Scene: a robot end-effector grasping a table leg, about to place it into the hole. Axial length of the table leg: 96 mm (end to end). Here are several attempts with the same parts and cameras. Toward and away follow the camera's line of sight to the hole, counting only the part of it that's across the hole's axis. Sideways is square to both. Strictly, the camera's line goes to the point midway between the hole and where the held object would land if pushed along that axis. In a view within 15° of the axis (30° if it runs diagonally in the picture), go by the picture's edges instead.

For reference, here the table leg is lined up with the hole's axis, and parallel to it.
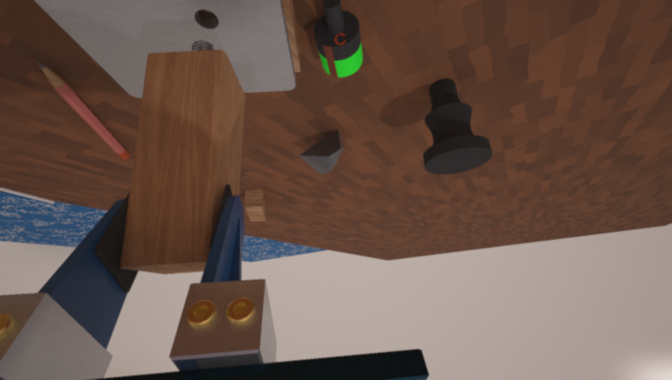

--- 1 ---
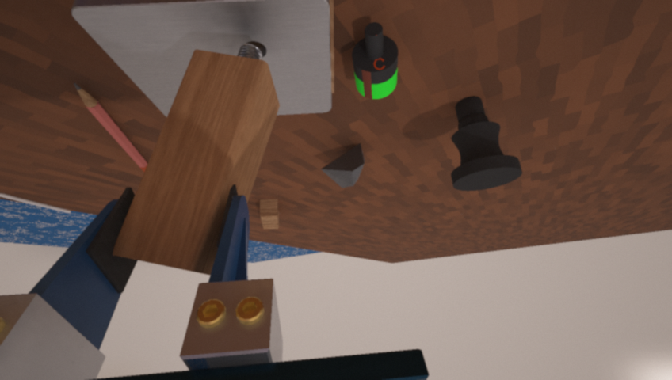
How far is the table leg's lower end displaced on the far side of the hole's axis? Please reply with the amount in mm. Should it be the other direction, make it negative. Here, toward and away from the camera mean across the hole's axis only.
-4
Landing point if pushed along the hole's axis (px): (251, 43)
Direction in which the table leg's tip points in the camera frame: [0.19, -0.92, 0.33]

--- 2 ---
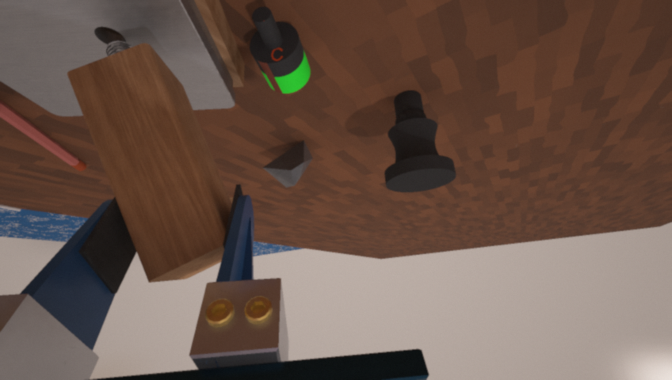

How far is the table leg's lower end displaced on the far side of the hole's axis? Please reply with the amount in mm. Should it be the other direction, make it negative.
1
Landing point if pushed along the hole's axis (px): (121, 42)
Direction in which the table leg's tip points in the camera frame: [-0.45, -0.87, 0.19]

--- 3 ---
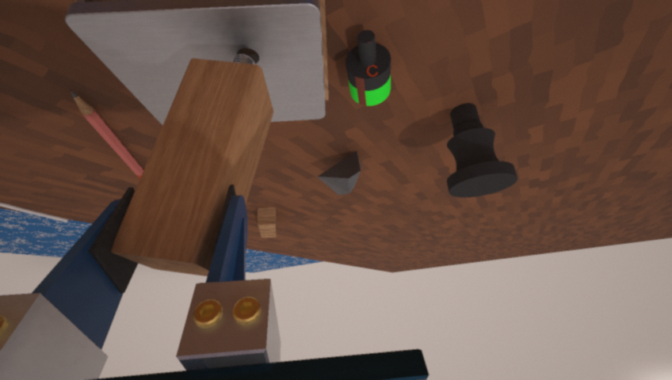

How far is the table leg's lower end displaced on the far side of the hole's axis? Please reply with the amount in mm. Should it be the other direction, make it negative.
1

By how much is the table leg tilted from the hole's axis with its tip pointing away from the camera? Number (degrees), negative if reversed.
1
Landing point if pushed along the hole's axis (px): (245, 58)
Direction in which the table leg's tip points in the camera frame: [0.13, -0.90, 0.42]

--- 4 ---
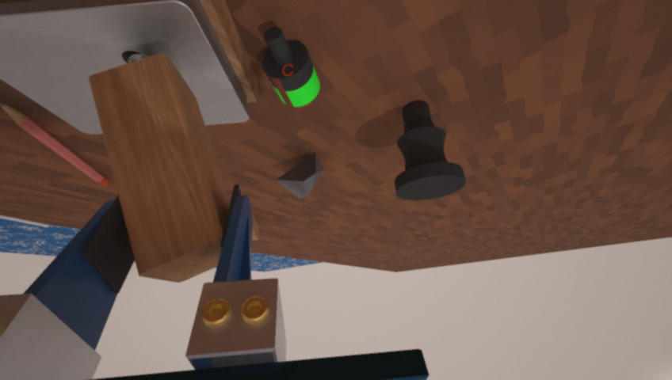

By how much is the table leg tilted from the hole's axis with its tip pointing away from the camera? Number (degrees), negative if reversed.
13
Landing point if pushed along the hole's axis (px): (141, 59)
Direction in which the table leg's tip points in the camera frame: [-0.42, -0.85, 0.32]

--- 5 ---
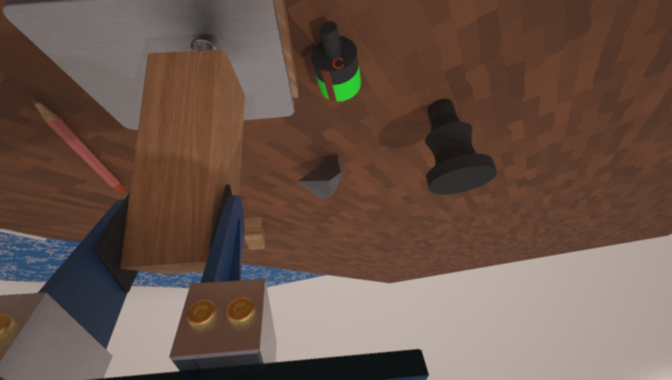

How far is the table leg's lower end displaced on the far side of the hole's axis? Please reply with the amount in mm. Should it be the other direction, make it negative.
-3

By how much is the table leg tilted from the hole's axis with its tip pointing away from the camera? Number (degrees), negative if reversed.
-5
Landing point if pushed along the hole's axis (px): (204, 44)
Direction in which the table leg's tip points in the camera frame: [-0.07, -0.94, 0.32]

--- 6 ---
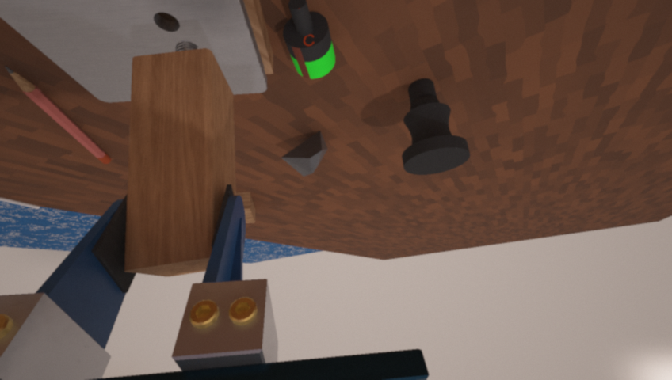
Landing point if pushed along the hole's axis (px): (190, 23)
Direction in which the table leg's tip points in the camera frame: [-0.15, -0.94, 0.32]
